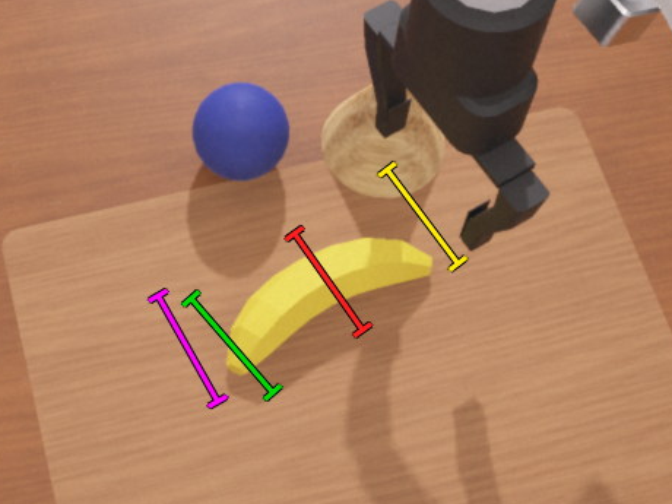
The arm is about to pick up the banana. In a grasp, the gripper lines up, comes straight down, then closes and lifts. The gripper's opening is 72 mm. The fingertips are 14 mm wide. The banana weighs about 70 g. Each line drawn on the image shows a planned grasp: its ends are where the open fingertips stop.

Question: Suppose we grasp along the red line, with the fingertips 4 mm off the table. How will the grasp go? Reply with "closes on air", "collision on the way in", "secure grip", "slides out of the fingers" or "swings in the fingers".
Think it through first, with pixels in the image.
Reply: Open fingertips: (294, 233) and (362, 329)
Way in: clear.
The fingers overlap it by 25 mm from their tips.
Width at the pads: 34 mm
Once gripped, the pads press on it head-on.
Weight: about 70 g
Center of mass: (321, 288), 10 mm horizontally from the middle of where it's gripped
The pads can hold that.
Answer: secure grip
